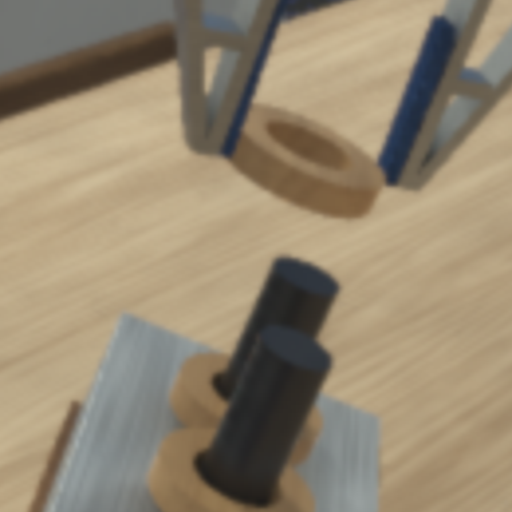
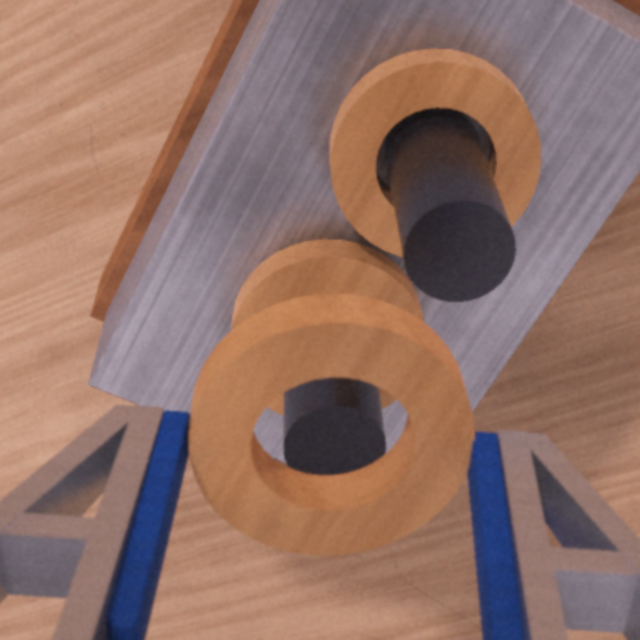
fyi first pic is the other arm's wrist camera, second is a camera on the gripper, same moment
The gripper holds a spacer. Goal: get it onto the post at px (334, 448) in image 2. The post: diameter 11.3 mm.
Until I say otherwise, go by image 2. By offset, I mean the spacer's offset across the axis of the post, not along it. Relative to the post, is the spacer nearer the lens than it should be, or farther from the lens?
Nearer
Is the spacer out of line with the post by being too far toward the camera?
Yes
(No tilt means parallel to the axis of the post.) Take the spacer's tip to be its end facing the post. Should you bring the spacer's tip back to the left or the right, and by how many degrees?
The right, 2°
